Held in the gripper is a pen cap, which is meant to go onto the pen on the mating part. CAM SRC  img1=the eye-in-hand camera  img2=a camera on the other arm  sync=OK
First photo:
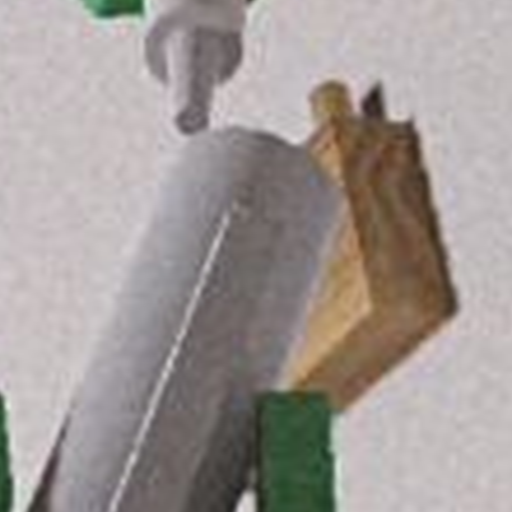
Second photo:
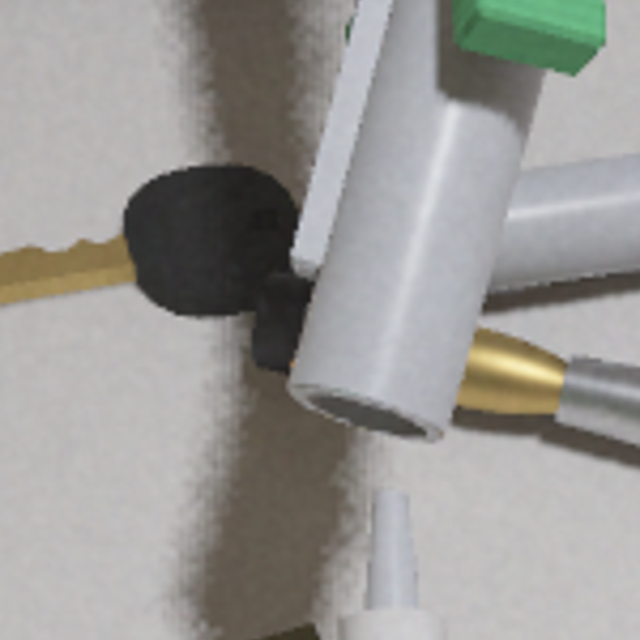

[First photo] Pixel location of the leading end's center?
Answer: (257, 187)
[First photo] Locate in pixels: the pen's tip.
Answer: (191, 122)
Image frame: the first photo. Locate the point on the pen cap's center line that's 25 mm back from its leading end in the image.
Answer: (156, 450)
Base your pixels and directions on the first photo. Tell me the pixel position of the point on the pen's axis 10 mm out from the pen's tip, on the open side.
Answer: (189, 199)
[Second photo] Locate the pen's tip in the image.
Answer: (390, 495)
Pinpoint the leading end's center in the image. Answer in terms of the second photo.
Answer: (366, 416)
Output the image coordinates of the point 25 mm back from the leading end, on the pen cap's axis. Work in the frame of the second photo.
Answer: (449, 111)
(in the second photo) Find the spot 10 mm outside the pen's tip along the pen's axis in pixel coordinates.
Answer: (388, 372)
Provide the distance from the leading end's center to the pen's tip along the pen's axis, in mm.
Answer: 8.4 mm
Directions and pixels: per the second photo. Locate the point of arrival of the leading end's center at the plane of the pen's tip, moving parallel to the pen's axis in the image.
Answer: (368, 516)
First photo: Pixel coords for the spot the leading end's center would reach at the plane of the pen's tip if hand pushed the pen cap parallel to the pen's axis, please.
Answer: (256, 123)
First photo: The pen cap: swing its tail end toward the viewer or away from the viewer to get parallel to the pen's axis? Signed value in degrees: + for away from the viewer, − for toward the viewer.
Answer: -12
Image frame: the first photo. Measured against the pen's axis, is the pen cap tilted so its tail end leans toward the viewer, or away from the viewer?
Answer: Away
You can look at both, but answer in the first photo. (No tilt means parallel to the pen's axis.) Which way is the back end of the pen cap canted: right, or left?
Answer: It's canted left.
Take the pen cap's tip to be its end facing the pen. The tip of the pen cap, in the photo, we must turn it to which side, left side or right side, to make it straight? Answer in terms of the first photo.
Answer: left
